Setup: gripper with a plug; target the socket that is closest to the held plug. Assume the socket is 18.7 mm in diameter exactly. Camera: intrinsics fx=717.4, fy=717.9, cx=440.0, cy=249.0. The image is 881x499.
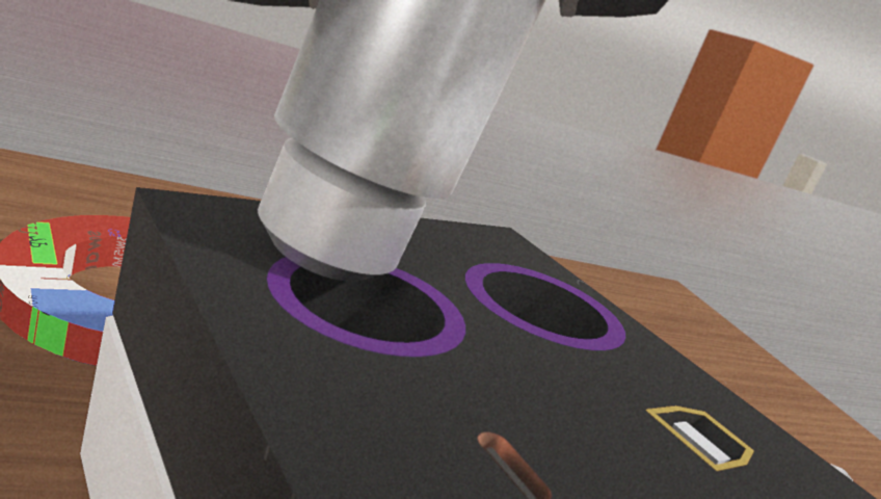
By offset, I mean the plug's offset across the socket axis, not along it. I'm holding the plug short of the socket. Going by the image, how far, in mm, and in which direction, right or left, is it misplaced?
7 mm, left
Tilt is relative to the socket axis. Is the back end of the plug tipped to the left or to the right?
right
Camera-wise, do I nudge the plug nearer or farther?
nearer
